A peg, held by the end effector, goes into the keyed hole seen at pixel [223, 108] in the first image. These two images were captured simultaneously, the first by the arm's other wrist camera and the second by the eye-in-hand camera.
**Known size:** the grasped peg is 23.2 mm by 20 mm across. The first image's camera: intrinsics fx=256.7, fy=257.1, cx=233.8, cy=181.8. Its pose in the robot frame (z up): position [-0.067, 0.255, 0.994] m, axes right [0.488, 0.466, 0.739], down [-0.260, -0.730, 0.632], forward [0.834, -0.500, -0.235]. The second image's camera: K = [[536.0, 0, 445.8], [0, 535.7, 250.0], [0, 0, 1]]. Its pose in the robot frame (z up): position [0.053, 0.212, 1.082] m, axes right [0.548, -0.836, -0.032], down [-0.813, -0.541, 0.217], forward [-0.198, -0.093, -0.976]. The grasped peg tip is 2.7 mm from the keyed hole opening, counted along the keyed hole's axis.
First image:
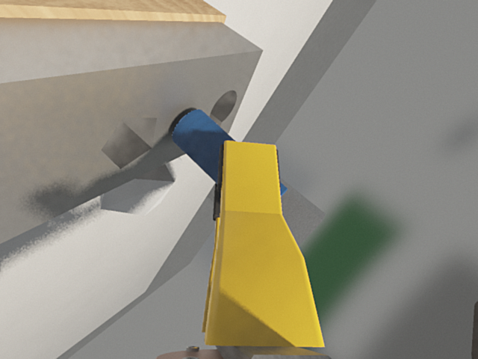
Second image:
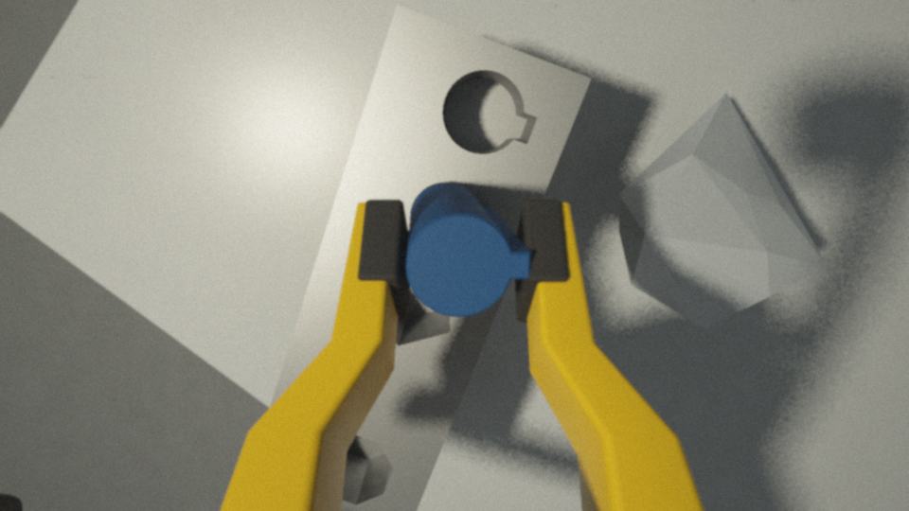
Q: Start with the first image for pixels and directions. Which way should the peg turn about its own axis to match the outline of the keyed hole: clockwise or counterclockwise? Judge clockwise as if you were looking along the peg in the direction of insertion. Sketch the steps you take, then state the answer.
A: Across its tip, its midline runs from [172, 136] to [202, 116]
Matched to the keyed hole, that would run from [173, 132] to [201, 120]
So it's rolled about 20° counterclockwise
Final answer: Clockwise
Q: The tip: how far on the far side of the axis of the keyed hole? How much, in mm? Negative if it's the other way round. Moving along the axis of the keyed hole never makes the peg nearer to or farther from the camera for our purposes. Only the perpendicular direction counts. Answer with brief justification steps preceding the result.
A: Tip at [187, 126], keyed hole at [223, 108]
Gap along the axis ≈ 2.7 mm
Pushed straight in, it lands at [184, 122]
Its miss has a component of 22.9 px towards the camera
Scale that way ≈ 0.93 px/mm
Offset = 22.9 / 0.93 = 24.6 mm
Final answer: -24.6
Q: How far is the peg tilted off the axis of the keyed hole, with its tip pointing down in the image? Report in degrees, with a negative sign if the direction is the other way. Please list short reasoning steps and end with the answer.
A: Tip at [187, 126]
20 mm back along its center line: [217, 154]
If it were straight, that would be at [218, 151]
The difference has a component of 2.7 px down in the image
At about 2.2 px/mm, that's 2.7 / 2.2 = 1.2 mm
Its back end leans asin(1.2 / 20) = 3° that way, so its tip points up in the image
Final answer: -3
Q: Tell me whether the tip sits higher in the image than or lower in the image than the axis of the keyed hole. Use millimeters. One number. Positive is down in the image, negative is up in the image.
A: 18.1
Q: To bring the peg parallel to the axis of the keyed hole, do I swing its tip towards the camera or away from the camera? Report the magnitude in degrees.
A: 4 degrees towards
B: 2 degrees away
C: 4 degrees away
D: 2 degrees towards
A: C
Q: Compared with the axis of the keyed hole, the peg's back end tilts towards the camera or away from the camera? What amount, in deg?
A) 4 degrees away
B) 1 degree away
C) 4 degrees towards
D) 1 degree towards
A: A
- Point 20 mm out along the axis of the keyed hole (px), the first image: [250, 129]
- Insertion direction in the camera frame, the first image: [-0.74, -0.63, 0.24]
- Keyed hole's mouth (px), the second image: [483, 112]
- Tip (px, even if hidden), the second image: [445, 217]
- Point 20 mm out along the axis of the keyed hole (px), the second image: [486, 109]
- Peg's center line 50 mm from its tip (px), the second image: [458, 262]
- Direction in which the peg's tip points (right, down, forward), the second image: [-0.05, -0.23, 0.97]
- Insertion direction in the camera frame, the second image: [0.03, -0.22, 0.98]
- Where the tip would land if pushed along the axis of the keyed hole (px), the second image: [445, 215]
